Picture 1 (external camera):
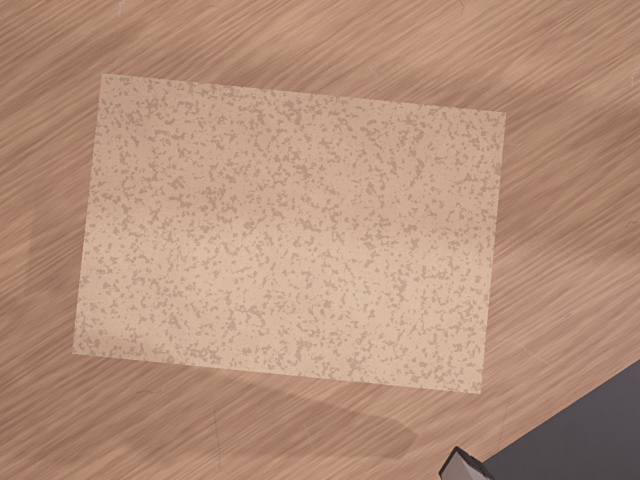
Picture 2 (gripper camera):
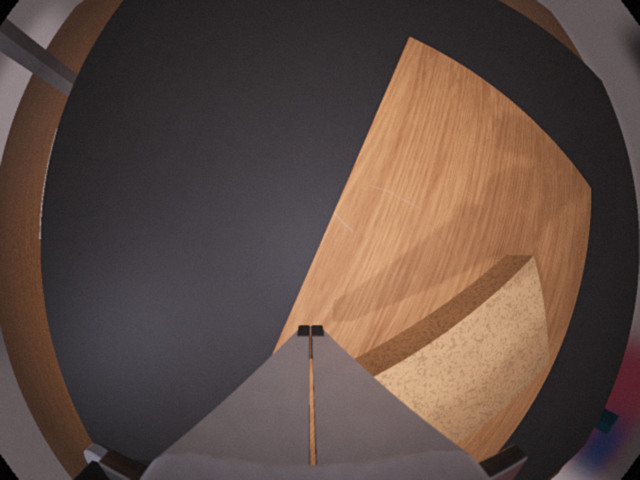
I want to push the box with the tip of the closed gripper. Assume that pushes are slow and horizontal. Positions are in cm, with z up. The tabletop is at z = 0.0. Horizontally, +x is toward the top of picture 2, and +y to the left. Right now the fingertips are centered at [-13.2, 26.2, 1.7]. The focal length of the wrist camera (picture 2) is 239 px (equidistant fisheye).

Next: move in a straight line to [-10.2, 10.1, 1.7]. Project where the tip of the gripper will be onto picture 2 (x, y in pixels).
[527, 270]

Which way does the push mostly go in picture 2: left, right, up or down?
right

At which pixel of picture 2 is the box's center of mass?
[466, 372]

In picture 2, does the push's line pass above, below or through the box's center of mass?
Above it

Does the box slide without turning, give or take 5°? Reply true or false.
false
